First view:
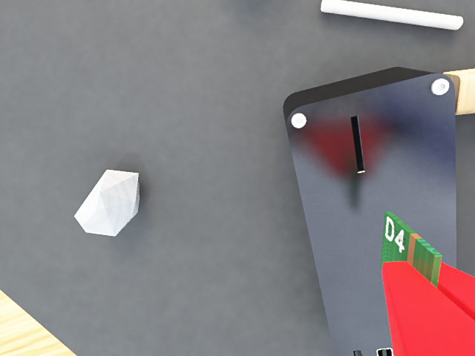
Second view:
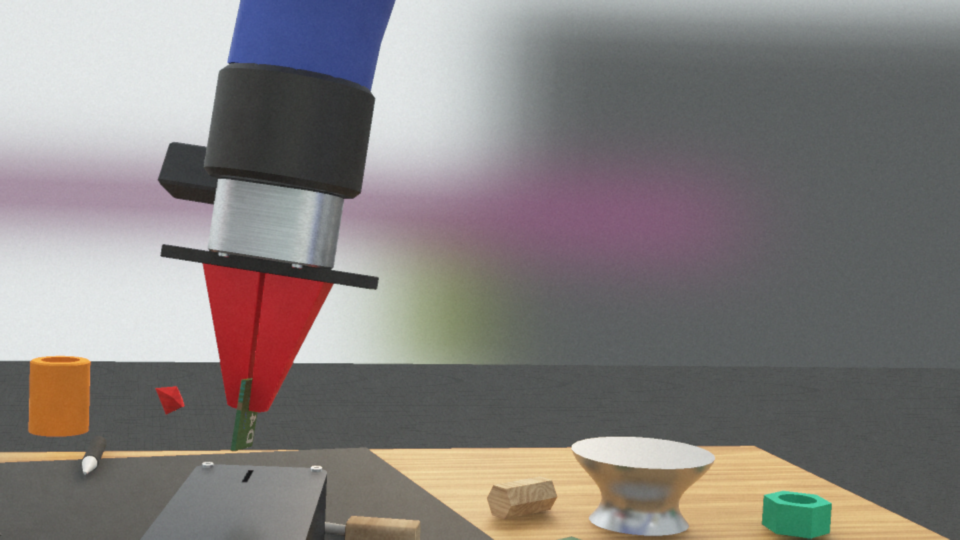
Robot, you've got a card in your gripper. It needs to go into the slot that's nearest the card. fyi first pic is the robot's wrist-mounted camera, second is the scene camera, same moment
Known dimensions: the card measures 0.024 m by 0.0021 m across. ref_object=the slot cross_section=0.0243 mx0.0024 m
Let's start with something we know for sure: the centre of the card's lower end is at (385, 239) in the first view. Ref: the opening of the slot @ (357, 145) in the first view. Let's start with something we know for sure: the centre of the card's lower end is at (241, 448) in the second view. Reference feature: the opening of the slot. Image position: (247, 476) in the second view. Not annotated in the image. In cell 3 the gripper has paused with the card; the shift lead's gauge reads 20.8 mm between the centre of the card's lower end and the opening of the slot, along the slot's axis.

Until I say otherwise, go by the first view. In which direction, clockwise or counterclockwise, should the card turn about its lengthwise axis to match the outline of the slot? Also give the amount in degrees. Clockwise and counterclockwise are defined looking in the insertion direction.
11° counterclockwise

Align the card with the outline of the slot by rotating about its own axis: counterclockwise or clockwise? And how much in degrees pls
11° counterclockwise

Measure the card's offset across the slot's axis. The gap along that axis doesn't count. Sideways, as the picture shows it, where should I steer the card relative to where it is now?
Further left

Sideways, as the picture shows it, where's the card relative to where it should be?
Too far right

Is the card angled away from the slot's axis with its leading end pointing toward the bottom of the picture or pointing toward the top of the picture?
down

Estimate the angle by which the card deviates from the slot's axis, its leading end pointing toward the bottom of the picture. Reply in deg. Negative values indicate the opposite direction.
6

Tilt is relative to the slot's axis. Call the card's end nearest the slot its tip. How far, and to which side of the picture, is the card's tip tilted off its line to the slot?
5° to the left

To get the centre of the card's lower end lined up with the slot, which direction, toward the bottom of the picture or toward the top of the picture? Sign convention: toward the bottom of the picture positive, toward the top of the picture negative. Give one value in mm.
-31.7

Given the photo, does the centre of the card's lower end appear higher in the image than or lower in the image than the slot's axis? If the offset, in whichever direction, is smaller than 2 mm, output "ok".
lower

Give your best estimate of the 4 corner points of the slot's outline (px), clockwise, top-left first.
(351, 117), (357, 116), (364, 171), (358, 172)

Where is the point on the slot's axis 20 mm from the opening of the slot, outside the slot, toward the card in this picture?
(372, 161)

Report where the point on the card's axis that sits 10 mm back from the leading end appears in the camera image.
(397, 252)

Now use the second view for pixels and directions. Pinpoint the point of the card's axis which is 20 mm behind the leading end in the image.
(248, 404)

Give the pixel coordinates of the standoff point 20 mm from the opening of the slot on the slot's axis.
(248, 435)

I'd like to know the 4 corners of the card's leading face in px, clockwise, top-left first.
(230, 451), (247, 445), (252, 446), (234, 451)

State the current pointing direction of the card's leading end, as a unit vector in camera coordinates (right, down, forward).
[-0.15, 0.99, -0.02]

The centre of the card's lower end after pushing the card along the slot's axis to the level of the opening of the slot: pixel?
(239, 493)

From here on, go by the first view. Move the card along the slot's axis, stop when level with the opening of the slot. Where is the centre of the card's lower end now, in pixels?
(369, 213)
